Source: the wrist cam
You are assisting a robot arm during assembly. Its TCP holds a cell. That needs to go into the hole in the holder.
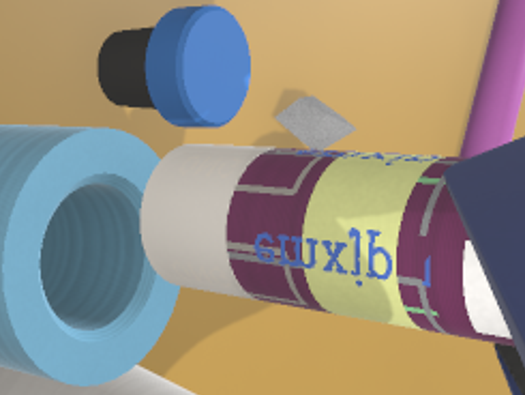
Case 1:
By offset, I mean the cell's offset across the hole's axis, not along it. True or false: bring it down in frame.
True

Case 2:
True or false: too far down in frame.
False

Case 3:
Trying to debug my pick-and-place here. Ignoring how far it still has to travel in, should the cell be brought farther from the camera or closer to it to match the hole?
Closer

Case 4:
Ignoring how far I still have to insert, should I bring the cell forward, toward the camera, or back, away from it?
I should bring it forward.

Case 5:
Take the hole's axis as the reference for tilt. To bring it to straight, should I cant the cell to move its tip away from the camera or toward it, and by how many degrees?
Tip toward the camera, 3°

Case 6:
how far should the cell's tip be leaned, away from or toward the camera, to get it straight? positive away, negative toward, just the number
-3°

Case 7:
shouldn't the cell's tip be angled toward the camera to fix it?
yes
